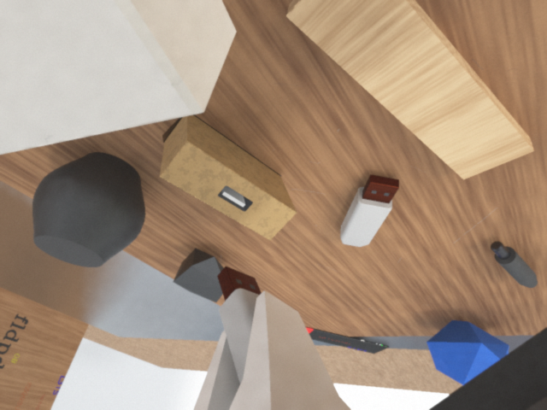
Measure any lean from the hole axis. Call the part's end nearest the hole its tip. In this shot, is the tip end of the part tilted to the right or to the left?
It's tilted to the left.
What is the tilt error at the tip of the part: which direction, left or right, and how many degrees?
Left, 8.3°
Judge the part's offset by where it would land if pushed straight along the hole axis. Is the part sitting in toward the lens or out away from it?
out
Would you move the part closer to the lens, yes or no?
Yes
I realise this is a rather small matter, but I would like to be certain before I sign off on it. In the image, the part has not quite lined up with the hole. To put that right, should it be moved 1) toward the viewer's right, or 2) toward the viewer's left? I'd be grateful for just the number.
1
